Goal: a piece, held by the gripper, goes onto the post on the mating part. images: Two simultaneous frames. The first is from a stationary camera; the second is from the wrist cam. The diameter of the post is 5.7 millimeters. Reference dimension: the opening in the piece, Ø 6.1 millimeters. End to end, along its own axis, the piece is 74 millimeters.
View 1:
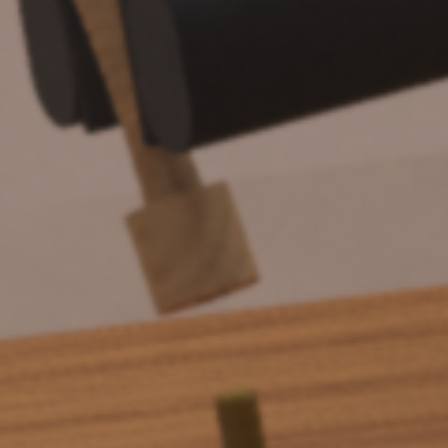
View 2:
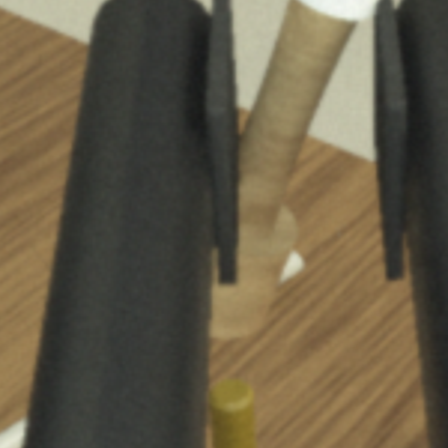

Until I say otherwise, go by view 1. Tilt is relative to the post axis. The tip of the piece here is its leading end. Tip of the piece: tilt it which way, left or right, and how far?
9° to the left
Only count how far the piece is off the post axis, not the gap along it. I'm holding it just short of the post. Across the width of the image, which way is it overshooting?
To the left.
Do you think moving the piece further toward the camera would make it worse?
Yes
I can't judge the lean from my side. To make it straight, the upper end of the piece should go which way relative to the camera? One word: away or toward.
toward
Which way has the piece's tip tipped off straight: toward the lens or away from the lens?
Toward the lens, by 18°.
